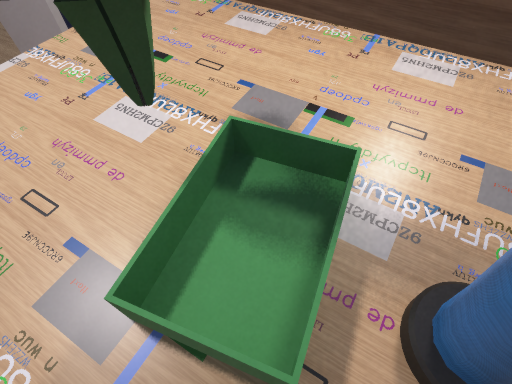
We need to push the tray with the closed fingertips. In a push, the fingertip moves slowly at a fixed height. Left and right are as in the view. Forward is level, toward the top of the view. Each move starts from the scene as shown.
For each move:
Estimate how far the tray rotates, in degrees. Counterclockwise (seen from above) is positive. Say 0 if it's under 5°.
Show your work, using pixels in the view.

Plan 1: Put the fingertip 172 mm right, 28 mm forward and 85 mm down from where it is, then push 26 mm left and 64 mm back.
Center of mass: (254, 232)
Path: (333, 149) to (316, 198)
Looking along the push, its line passes 41 mm left of the center of mass.
Pushing on the left turns it clockwise.
Answer: -8

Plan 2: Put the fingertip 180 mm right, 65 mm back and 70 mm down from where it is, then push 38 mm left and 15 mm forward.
Center of mass: (254, 232)
Path: (363, 216) to (316, 201)
Looking along the push, its line passes 42 mm right of the center of mass.
Pushing on the right turns it counterclockwise.
Answer: 12

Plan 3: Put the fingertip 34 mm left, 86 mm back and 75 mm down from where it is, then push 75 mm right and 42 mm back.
Center of mass: (254, 232)
Path: (111, 242) to (194, 291)
Looking along the push, its line passes 71 mm right of the center of mass.
Pushing on the right turns it counterclockwise.
Answer: 23

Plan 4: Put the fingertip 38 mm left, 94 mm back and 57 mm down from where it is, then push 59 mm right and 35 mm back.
Center of mass: (254, 232)
Path: (94, 241) to (161, 285)
Looking along the push, its line passes 82 mm right of the center of mass.
Pushing on the right turns it counterclockwise.
Answer: 14
